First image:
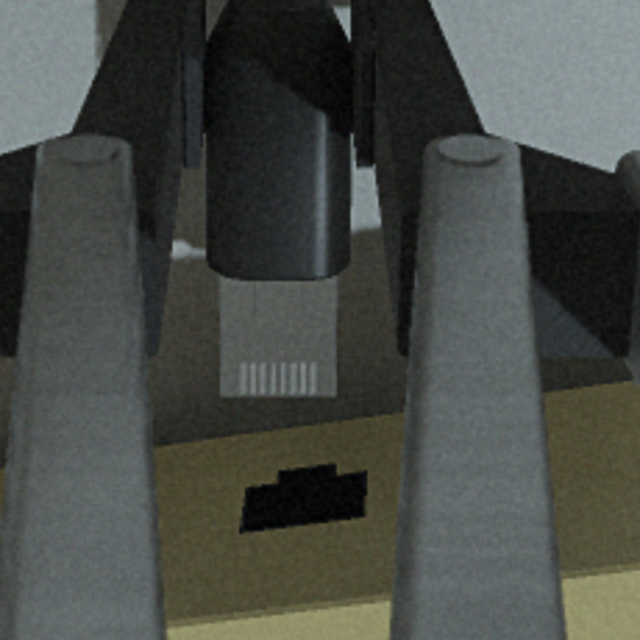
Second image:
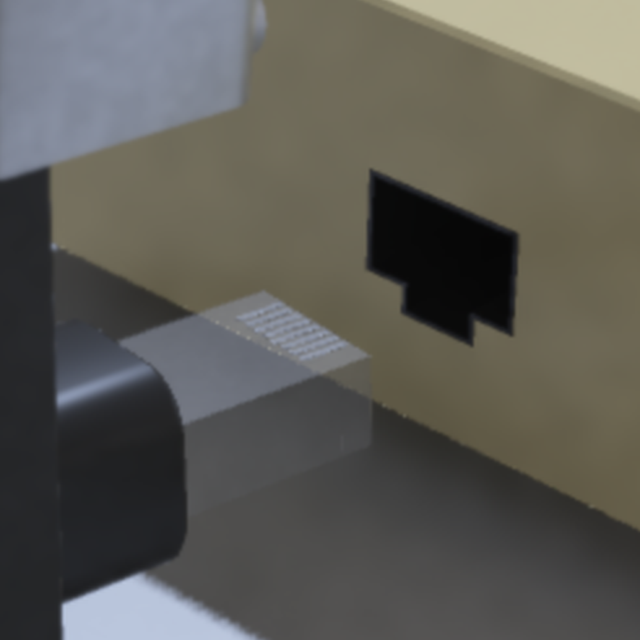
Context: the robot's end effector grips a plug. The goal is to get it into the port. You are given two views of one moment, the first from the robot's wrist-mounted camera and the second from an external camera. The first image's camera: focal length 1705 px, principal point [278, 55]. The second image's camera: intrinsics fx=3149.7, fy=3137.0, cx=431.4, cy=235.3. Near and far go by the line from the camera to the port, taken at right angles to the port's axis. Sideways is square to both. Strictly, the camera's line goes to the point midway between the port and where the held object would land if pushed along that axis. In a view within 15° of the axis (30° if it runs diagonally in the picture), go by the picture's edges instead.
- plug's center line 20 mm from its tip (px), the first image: [278, 203]
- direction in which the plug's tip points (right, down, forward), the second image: [0.78, -0.27, 0.56]
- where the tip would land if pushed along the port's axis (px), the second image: [442, 295]
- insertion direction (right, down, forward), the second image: [0.64, -0.36, 0.68]
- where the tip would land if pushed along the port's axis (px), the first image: [302, 483]
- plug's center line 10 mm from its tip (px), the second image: [193, 412]
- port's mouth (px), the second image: [440, 251]
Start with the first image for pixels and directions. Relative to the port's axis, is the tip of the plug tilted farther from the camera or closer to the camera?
farther
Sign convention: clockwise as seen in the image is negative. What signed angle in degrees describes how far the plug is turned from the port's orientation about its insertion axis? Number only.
4
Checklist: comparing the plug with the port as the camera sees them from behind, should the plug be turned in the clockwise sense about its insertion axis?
Yes
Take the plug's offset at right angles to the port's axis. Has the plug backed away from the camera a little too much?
Yes
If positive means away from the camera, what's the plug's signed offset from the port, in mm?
+3 mm
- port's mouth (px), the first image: [304, 502]
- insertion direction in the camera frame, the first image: [0.20, 0.92, 0.33]
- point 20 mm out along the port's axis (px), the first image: [263, 333]
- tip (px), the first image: [278, 380]
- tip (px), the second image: [319, 366]
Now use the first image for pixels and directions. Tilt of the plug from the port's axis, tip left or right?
left
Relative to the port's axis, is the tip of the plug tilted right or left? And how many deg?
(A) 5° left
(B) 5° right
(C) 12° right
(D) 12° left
D
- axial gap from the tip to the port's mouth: 13 mm
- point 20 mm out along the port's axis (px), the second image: [238, 365]
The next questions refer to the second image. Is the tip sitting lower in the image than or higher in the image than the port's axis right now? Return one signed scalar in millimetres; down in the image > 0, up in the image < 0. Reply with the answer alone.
3
